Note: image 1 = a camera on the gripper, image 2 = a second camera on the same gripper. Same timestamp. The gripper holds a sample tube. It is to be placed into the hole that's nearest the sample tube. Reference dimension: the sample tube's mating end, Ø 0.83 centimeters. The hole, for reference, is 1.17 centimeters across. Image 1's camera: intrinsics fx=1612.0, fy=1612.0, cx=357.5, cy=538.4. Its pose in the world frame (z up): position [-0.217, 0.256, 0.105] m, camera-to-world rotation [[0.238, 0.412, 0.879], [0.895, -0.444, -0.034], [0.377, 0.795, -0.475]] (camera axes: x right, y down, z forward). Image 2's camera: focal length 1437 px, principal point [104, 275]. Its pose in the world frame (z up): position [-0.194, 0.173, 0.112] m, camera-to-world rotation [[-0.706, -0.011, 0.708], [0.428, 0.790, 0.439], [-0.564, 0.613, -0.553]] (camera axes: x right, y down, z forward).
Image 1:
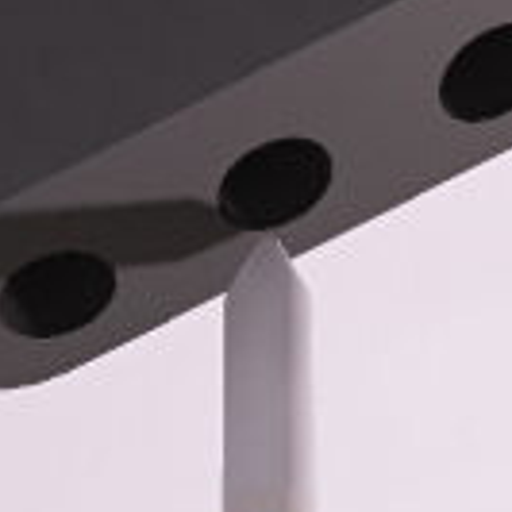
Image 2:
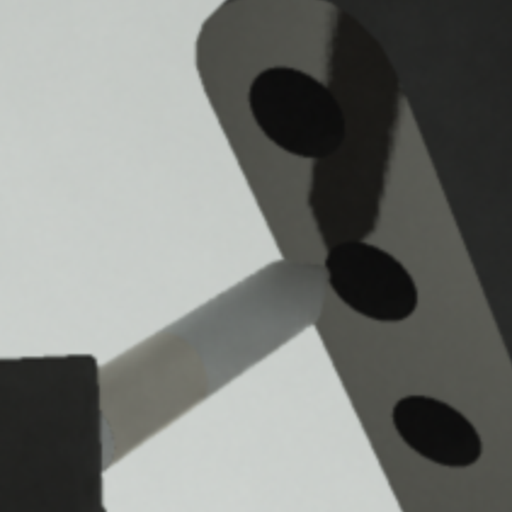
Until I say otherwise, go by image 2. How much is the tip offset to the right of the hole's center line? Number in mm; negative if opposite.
-5.0
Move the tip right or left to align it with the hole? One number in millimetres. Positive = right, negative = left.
5.0
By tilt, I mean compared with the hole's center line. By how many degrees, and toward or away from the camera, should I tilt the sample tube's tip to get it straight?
17 degrees, toward the camera.
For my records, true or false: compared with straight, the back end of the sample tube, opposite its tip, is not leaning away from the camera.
True
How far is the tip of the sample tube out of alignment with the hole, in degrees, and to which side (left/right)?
10 degrees, right
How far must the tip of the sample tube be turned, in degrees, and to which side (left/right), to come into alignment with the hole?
10 degrees, left
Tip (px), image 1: [268, 243]
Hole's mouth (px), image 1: [275, 185]
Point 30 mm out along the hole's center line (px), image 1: [400, 430]
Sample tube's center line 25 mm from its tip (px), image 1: [270, 460]
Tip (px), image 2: [321, 274]
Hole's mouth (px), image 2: [370, 282]
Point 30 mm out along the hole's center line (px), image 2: [235, 462]
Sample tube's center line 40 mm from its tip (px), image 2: [114, 409]
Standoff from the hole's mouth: 2.4 mm
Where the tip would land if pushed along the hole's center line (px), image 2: [331, 261]
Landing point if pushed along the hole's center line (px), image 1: [259, 225]
